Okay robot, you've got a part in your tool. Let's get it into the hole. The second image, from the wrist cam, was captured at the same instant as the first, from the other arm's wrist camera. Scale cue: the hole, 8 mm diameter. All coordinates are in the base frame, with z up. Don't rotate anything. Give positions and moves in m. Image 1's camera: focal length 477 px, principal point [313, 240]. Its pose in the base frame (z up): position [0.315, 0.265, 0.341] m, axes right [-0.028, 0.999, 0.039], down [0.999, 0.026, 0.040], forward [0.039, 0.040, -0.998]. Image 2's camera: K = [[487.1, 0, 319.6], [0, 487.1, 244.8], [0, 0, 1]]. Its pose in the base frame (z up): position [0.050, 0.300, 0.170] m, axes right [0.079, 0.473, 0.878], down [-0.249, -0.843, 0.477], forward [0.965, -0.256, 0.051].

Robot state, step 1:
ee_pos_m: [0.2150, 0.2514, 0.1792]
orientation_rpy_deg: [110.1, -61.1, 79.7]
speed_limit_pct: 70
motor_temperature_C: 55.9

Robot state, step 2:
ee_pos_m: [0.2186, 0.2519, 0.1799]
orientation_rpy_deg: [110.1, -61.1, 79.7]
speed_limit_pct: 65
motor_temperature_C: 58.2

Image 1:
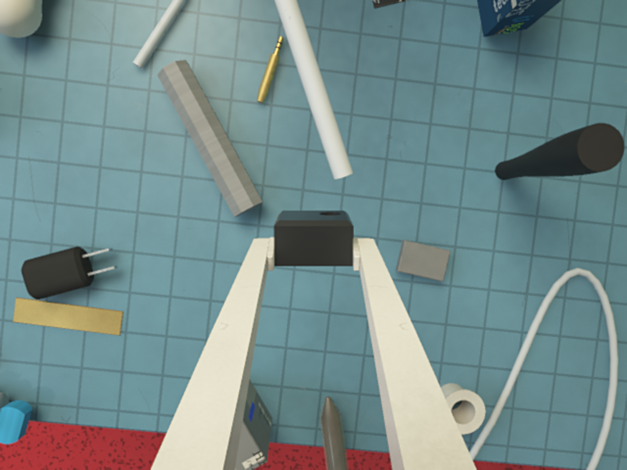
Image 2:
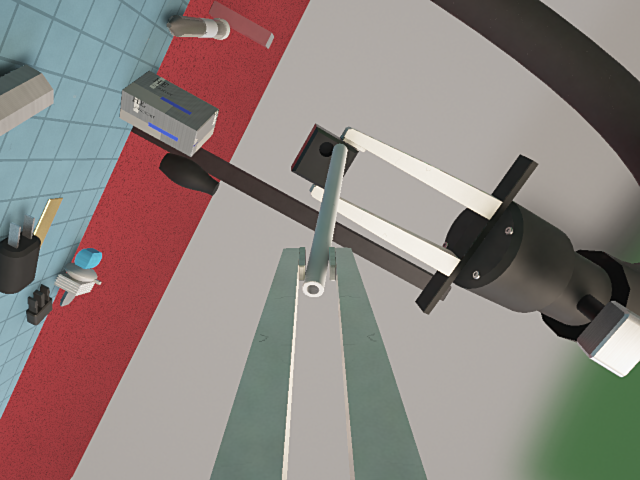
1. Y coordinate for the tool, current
0.2519
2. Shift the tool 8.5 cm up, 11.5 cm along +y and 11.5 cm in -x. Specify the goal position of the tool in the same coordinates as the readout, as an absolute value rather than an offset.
[0.1036, 0.3669, 0.2649]
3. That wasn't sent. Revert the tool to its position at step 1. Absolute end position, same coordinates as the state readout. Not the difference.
[0.2150, 0.2514, 0.1792]
